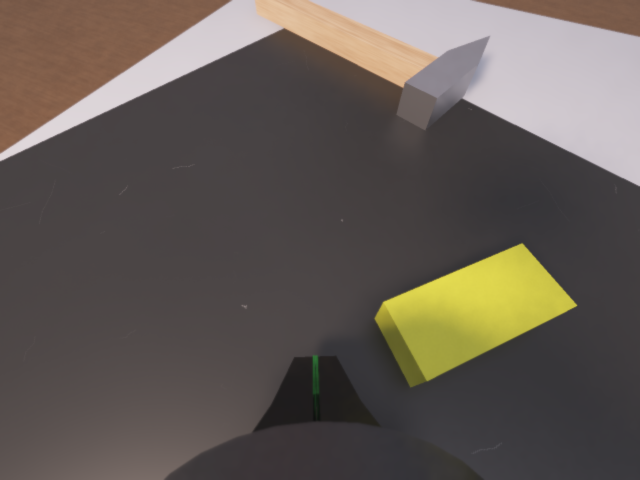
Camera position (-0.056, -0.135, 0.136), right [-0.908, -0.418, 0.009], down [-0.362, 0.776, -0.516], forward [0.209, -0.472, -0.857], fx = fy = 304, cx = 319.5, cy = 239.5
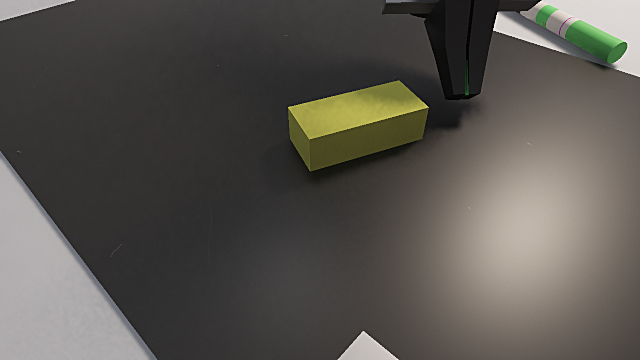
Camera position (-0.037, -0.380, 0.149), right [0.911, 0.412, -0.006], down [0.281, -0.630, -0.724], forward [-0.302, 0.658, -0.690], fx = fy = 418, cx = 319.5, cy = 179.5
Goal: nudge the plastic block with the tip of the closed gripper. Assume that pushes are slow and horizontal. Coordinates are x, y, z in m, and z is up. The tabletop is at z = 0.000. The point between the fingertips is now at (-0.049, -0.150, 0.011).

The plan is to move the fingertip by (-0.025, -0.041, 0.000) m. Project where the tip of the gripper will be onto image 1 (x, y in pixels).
(410, 306)

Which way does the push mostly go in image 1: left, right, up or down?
right

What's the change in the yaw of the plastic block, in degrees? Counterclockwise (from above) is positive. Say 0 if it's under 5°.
-14
